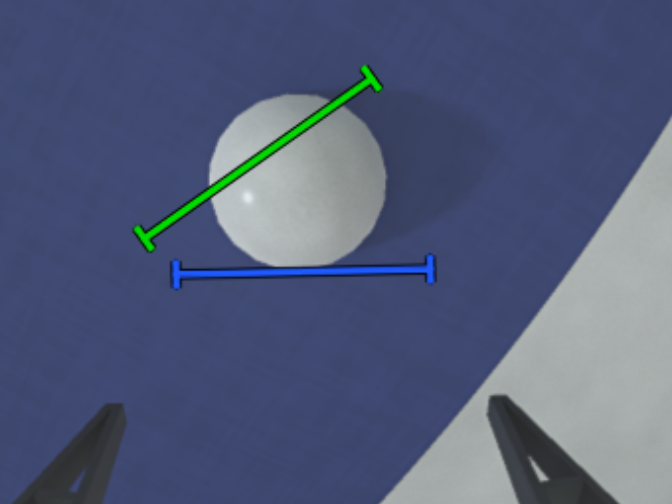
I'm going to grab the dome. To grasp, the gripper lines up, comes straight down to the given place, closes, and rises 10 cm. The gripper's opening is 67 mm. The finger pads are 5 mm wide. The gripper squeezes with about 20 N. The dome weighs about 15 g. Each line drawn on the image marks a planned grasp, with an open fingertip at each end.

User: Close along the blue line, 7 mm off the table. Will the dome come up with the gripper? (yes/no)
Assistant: no
